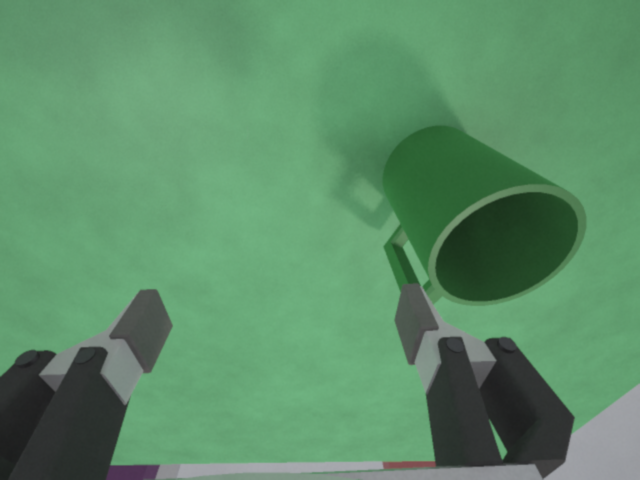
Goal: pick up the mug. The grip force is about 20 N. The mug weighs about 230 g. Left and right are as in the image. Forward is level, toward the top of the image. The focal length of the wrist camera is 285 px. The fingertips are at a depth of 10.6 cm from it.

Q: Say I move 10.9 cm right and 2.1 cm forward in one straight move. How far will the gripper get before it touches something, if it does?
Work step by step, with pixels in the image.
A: Path of the gripper's tip: [283, 305] to [599, 252]
Height above the table: 13.6 cm to 13.6 cm
Nothing is in the way.
Answer: All the way

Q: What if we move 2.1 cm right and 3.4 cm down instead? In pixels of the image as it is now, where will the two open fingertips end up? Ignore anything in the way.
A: [240, 251] and [421, 248]

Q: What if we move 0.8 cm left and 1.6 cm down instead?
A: [161, 279] and [368, 275]

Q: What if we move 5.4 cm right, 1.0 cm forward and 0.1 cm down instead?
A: [311, 280] and [545, 276]

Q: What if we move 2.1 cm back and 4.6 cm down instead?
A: [212, 269] and [369, 266]

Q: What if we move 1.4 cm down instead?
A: [180, 281] and [388, 277]

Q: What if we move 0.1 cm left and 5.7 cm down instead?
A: [207, 225] and [367, 223]

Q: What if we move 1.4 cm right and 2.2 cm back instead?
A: [217, 342] and [423, 337]

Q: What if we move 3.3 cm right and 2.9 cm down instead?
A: [265, 257] and [450, 253]
